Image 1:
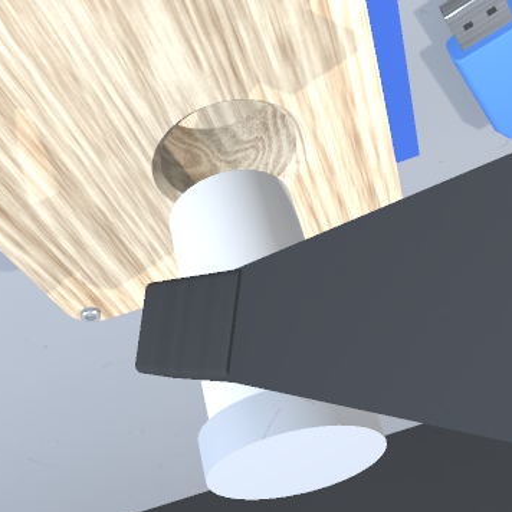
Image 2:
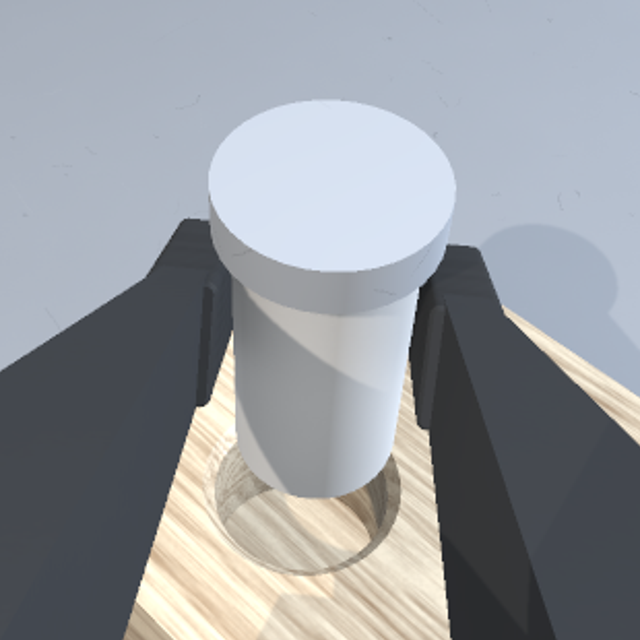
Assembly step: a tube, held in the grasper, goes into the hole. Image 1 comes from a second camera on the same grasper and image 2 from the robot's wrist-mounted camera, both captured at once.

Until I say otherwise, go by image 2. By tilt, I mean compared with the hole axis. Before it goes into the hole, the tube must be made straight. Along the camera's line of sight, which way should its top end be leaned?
Away from the camera
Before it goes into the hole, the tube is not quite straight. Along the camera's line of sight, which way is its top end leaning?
Toward the camera
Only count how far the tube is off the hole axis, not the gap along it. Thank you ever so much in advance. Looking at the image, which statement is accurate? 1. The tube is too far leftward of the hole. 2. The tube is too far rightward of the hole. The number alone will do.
2
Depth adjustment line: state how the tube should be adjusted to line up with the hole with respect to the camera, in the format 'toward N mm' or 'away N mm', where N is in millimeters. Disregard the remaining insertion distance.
toward 2 mm
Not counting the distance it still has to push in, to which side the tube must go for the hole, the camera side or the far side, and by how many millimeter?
To the camera side, 2 mm.
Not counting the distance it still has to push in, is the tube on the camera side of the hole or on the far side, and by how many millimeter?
On the far side, 2 mm.
